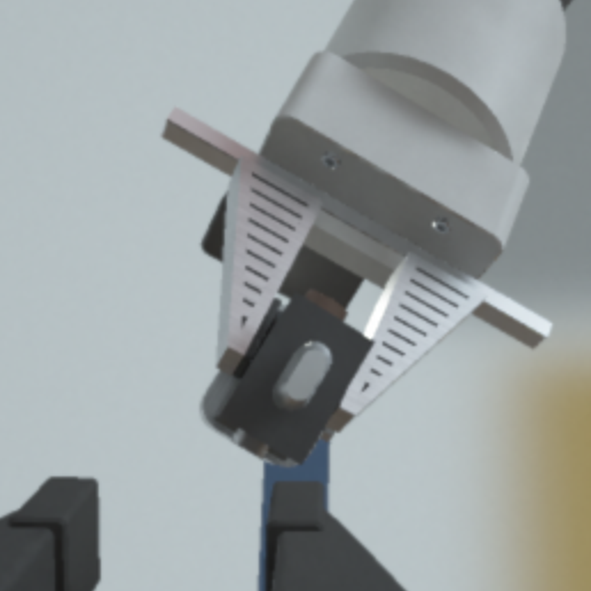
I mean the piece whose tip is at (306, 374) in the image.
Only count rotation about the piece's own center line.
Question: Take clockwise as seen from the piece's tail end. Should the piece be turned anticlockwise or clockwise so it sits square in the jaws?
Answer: clockwise
